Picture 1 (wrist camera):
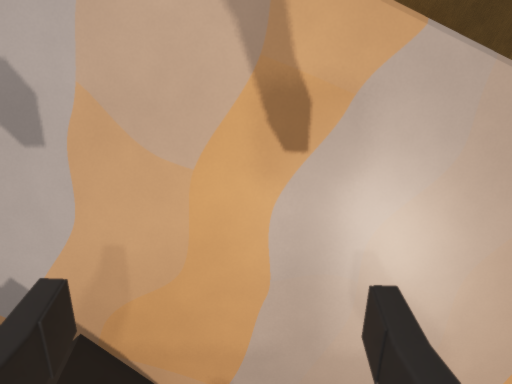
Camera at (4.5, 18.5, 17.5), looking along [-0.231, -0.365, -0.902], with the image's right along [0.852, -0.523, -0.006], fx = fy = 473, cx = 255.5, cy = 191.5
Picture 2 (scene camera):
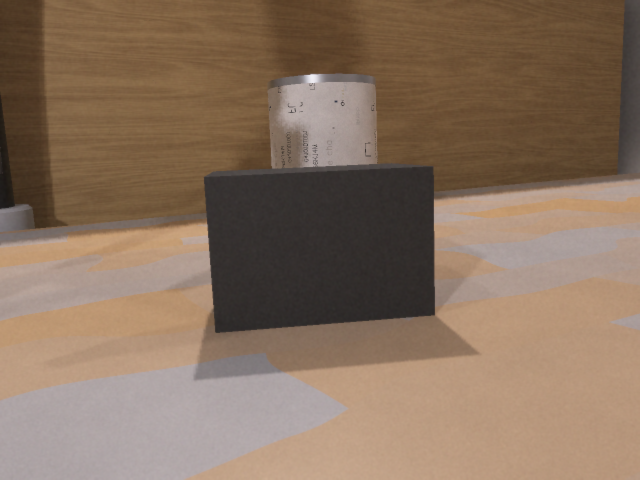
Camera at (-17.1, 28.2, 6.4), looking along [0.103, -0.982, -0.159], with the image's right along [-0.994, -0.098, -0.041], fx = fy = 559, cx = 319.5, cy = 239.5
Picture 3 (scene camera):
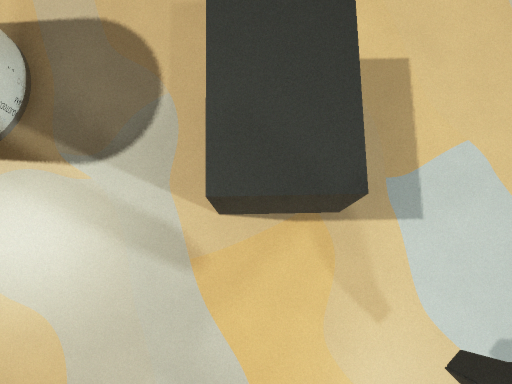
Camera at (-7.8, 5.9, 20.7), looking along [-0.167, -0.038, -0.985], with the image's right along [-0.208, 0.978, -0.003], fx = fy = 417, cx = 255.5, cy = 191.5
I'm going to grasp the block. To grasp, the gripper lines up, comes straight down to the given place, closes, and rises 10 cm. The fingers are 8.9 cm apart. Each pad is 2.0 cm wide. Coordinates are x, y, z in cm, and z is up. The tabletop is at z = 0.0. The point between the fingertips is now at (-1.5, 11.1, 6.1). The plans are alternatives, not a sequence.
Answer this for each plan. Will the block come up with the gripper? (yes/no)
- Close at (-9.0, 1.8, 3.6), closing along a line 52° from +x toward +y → no
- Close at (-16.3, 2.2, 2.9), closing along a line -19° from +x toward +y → no
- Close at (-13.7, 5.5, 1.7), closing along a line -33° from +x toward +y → no
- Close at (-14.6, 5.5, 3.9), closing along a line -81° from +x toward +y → yes
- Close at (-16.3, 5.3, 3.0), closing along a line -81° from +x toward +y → yes
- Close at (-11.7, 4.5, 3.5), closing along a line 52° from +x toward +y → no
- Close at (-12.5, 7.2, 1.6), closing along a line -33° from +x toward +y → no
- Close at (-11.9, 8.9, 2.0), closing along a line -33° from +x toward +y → no
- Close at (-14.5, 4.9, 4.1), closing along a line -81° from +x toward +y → yes
